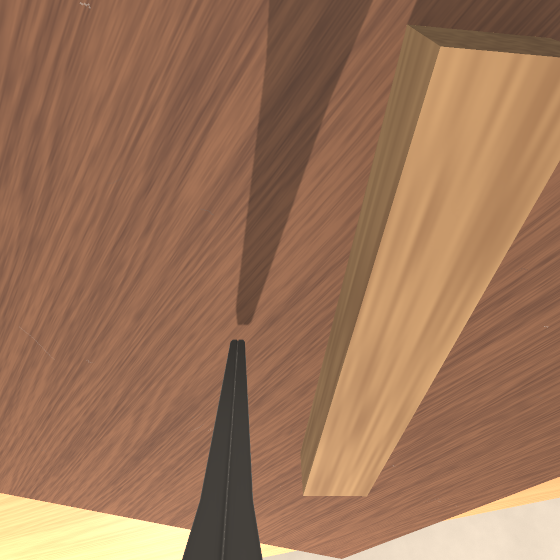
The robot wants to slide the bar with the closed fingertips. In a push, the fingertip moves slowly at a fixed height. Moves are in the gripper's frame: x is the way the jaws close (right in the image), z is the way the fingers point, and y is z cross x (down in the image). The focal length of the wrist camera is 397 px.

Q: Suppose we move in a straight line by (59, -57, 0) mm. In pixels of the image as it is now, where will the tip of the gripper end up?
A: (447, 210)

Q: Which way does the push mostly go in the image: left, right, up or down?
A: right

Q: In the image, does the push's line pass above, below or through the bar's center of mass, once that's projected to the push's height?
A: Above it

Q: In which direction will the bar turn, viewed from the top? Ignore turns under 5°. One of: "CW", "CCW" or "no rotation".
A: CW

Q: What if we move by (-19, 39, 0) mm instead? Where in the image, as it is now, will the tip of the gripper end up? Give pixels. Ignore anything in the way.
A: (197, 405)

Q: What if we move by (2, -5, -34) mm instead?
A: (239, 427)

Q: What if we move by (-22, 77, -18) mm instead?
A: (196, 486)
